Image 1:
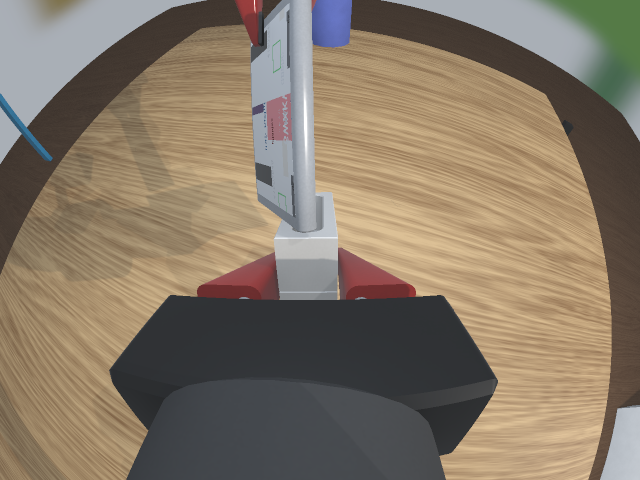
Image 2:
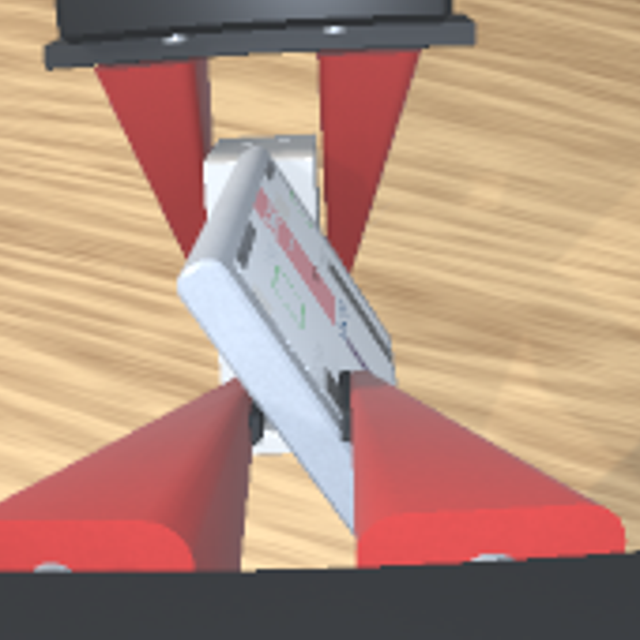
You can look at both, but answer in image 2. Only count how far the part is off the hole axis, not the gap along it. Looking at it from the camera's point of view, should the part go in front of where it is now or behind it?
behind
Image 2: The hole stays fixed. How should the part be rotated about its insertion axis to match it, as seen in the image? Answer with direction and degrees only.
clockwise 30 degrees
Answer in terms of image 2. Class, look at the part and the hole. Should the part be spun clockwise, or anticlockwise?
clockwise
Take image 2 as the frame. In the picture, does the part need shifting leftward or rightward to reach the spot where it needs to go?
It needs shifting leftward.
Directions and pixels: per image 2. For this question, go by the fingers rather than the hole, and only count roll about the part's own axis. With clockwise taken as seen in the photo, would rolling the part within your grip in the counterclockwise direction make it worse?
Yes
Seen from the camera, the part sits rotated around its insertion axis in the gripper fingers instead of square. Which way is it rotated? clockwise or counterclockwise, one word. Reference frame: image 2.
counterclockwise
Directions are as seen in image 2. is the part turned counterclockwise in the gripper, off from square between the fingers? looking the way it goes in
yes
